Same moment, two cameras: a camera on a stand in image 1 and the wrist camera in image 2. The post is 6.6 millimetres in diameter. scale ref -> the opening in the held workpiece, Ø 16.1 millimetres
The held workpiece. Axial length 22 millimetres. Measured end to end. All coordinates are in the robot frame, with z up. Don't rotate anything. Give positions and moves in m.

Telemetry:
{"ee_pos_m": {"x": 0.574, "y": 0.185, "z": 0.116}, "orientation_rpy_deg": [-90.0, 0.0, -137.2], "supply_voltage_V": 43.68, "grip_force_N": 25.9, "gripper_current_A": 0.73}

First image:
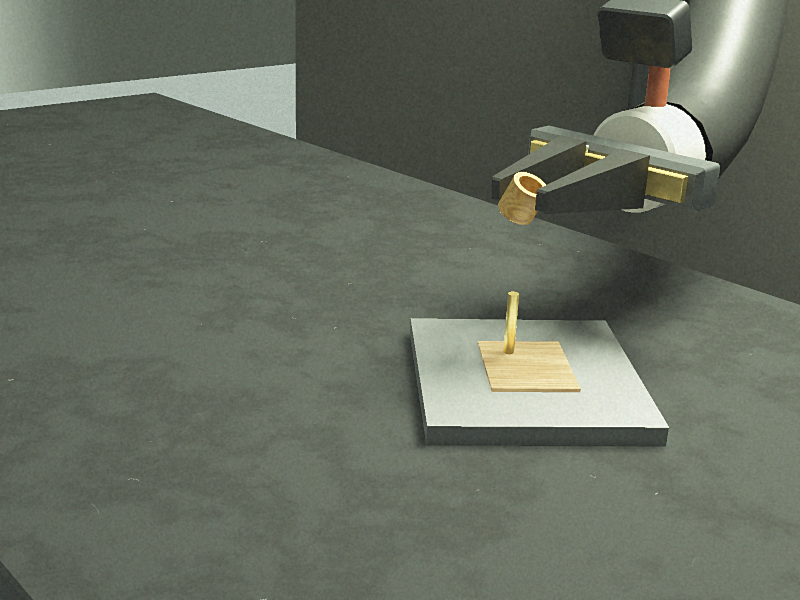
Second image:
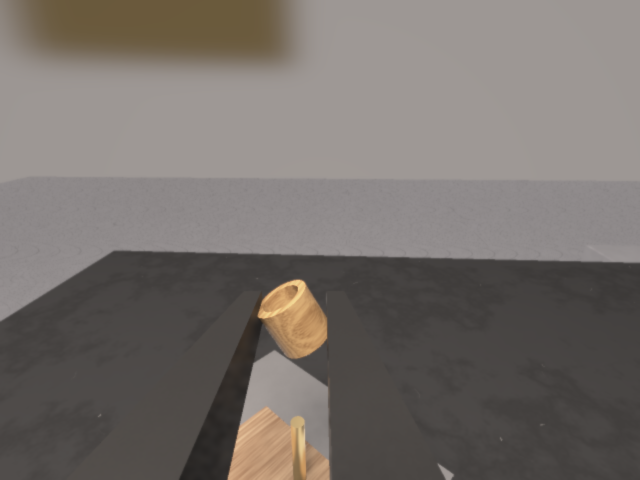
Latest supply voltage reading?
43.68 V
